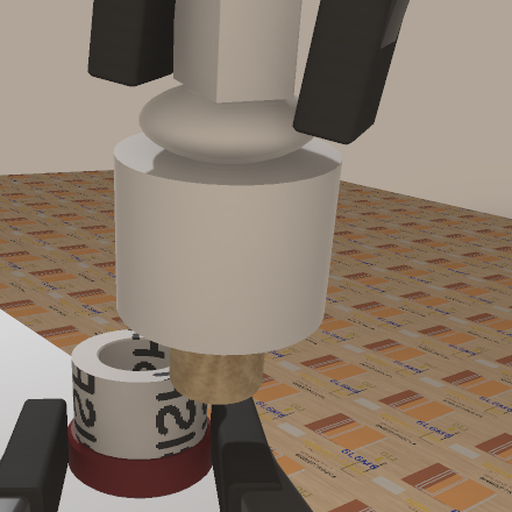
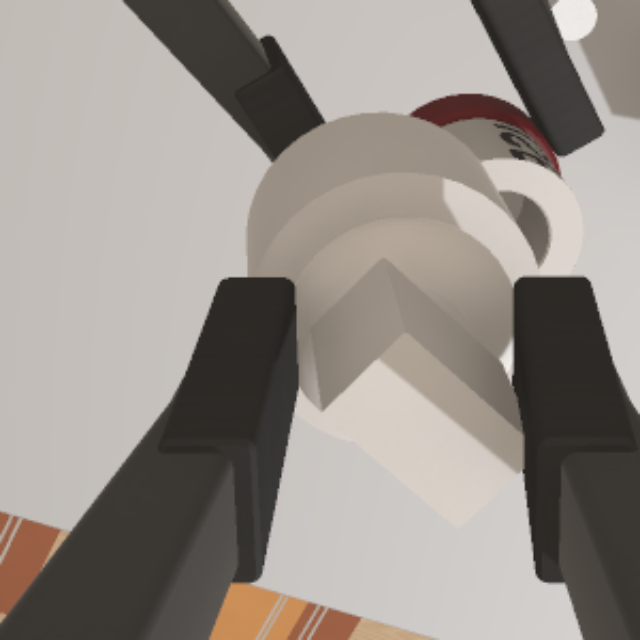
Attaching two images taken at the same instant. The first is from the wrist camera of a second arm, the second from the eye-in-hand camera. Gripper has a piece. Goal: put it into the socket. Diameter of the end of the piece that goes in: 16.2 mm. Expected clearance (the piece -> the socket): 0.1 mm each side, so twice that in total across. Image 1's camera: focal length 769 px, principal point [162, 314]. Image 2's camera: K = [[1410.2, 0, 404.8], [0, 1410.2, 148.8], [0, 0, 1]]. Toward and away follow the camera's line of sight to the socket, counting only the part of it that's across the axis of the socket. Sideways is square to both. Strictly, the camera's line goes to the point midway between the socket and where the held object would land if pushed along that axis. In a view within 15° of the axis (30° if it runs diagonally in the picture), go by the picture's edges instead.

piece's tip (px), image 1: [215, 380]
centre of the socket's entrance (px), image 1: [140, 353]
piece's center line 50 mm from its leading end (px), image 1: [230, 86]
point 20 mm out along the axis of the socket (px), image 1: [139, 255]
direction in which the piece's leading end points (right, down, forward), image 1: [-0.01, 0.89, 0.45]
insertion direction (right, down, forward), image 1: [0.00, 0.94, 0.34]
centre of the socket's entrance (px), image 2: [496, 241]
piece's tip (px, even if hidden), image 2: [365, 200]
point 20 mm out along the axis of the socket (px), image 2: [531, 306]
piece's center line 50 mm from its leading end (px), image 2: [408, 348]
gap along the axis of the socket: 2 mm
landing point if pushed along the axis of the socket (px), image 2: [362, 193]
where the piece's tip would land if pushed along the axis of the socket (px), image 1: [215, 392]
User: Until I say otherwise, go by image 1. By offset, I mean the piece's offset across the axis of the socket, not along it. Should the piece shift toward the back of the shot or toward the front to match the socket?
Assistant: Toward the back
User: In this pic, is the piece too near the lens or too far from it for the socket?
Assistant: Too near
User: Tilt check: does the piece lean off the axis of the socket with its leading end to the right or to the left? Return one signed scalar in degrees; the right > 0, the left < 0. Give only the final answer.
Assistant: -1
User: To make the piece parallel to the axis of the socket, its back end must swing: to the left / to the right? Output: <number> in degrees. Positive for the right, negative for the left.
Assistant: -1
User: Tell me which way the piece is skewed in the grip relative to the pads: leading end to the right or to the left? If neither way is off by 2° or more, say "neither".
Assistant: right
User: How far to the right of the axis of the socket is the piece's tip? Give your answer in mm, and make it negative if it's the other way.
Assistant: 14
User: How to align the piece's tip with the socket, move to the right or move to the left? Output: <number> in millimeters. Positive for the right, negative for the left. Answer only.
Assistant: -14
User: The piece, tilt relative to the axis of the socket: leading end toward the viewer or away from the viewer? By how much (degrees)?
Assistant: away, 7°
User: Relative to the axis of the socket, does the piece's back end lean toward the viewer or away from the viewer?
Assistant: toward
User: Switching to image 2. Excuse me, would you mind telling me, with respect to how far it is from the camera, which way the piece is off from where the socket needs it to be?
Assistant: Too near the camera
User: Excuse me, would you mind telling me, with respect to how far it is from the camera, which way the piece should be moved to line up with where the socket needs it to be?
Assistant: Farther from the camera
